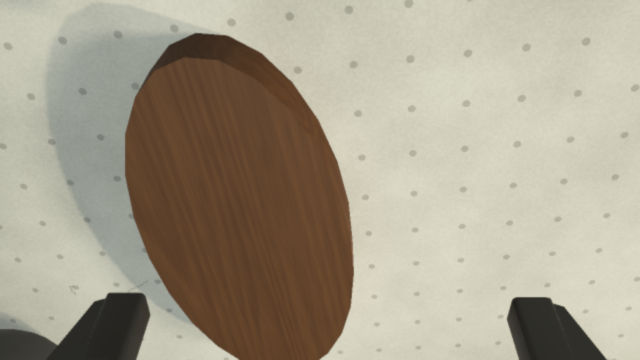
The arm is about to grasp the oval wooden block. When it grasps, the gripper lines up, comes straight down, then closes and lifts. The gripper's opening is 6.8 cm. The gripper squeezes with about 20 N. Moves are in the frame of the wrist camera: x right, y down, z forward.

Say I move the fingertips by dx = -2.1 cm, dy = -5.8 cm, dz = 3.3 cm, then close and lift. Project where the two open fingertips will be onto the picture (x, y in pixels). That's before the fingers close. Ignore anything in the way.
[100, 41] and [377, 42]

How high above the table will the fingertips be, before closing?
0.7 cm

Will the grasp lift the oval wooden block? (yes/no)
no
